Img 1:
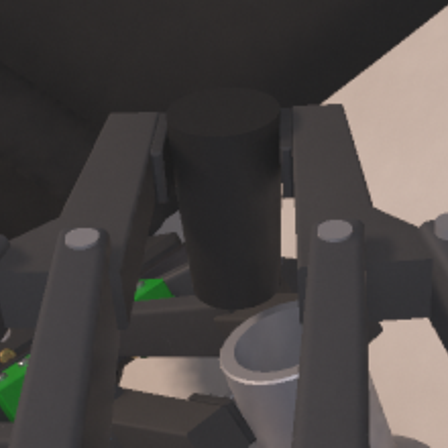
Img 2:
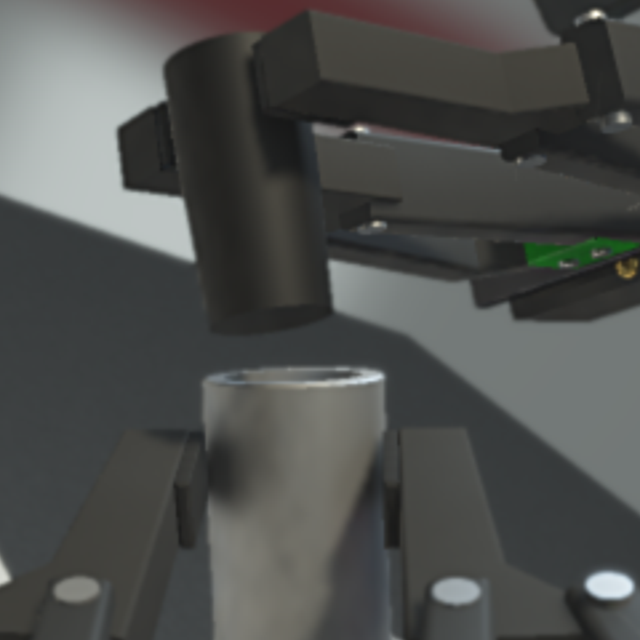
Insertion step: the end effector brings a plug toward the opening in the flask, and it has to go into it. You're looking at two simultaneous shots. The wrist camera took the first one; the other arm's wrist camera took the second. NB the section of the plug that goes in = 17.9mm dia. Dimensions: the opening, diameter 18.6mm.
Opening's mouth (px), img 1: x=284, y=338
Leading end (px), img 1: x=236, y=283
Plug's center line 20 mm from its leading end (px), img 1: x=228, y=189
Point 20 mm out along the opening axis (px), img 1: x=247, y=245
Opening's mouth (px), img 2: x=293, y=375
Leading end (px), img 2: x=271, y=320
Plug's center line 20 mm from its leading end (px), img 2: x=248, y=169
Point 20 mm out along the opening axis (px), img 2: x=288, y=226
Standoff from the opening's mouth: 8.0 mm
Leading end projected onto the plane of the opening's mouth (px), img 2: x=273, y=384
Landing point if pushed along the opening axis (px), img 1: x=250, y=318
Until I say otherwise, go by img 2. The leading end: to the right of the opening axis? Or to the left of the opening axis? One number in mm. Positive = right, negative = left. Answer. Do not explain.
-2.6
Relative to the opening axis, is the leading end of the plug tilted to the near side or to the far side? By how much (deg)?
14° to the near side
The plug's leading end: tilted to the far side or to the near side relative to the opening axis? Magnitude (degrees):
14° to the near side
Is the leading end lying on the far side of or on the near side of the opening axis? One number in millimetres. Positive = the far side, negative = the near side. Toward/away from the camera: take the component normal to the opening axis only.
-11.2
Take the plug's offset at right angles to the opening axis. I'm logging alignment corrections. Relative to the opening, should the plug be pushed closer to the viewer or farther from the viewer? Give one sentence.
It should be pushed farther from the viewer.
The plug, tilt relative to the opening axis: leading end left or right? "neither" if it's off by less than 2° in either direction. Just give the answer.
Right
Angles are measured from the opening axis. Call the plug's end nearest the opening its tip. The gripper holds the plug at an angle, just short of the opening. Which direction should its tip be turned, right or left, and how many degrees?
Left, 7 degrees
